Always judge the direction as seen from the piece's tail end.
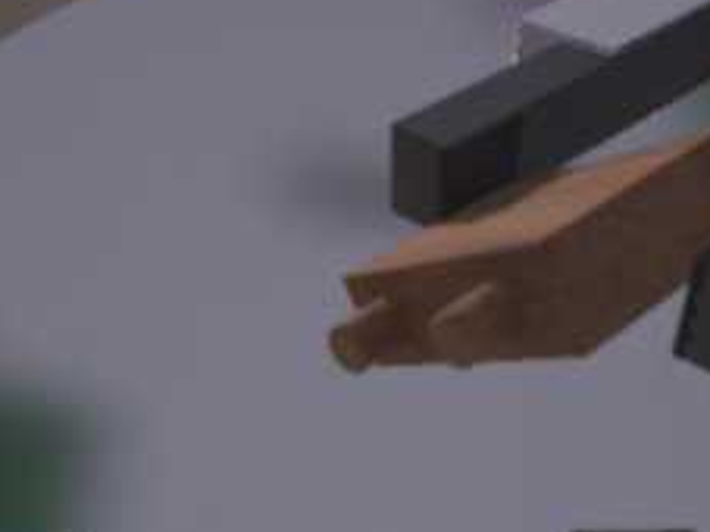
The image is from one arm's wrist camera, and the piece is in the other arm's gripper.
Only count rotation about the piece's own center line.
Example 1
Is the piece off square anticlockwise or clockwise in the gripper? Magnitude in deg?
32.0° clockwise
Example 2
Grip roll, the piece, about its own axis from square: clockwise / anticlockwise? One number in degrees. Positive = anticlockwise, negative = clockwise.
-32.0
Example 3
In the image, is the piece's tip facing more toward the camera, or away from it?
toward
